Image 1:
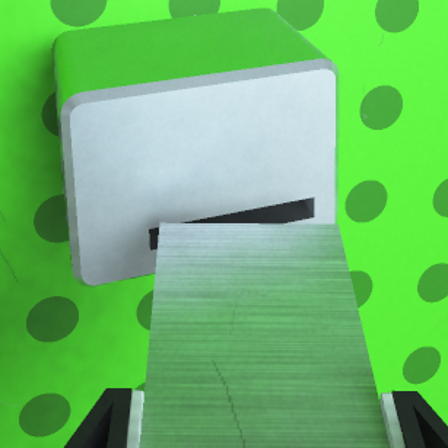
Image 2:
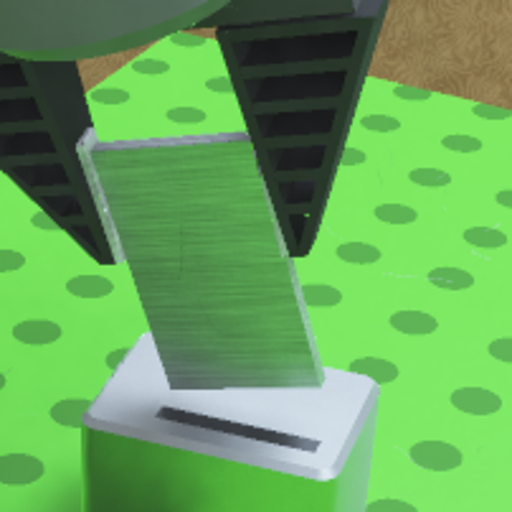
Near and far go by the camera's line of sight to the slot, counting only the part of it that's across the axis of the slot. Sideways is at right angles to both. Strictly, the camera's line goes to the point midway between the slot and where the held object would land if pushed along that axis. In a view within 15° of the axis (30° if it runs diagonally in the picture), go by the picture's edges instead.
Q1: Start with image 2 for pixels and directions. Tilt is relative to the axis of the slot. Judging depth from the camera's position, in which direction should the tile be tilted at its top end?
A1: Away from the camera's position
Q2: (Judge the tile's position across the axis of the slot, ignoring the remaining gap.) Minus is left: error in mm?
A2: 1 mm
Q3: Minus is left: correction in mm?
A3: -1 mm
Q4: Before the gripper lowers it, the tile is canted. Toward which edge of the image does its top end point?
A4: Left
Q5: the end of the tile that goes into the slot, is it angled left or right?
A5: right
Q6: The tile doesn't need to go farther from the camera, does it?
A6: No, it doesn't.
